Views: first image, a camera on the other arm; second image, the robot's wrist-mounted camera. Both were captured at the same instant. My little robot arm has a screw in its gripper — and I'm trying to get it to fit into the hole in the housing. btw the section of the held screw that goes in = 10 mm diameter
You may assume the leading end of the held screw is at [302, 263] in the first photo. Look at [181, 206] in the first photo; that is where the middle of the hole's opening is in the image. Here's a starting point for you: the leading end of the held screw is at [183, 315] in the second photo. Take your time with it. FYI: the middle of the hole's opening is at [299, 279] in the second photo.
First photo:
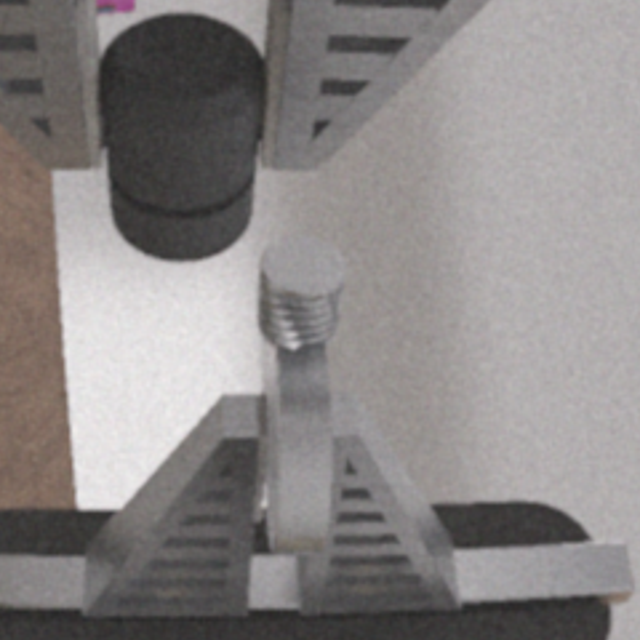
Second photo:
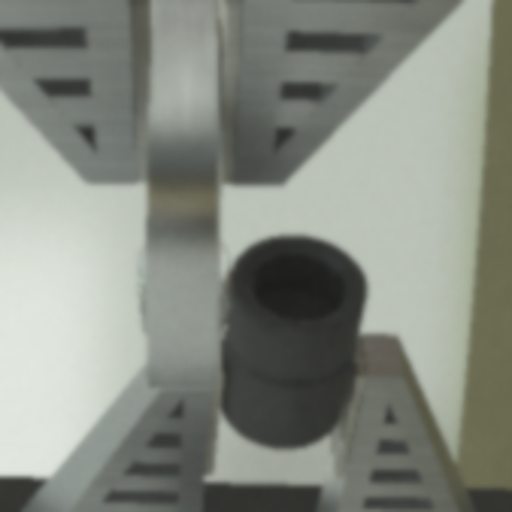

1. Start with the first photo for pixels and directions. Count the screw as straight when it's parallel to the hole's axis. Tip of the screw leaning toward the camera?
No
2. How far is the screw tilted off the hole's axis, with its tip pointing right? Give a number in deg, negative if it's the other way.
-2.6
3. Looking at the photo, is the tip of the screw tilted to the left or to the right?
To the left.
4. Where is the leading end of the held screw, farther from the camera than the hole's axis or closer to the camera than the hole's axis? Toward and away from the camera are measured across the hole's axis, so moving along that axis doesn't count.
Closer
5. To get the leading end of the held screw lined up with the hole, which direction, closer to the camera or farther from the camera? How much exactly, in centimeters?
Farther, 0.59 cm
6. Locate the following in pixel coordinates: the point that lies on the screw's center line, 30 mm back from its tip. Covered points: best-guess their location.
[288, 423]
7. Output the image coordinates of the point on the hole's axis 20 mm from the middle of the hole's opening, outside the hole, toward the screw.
[181, 301]
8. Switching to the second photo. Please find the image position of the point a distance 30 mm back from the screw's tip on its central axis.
[185, 136]
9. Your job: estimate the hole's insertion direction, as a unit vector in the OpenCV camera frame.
[-0.03, 0.63, 0.78]
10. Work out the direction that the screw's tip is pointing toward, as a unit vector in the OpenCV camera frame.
[0.00, 0.48, 0.87]
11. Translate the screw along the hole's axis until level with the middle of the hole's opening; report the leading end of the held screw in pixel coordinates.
[183, 321]
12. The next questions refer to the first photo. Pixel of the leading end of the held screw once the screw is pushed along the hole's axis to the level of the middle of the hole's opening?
[303, 259]
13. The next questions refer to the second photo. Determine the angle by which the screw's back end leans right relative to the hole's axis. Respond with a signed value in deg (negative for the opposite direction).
-0.7
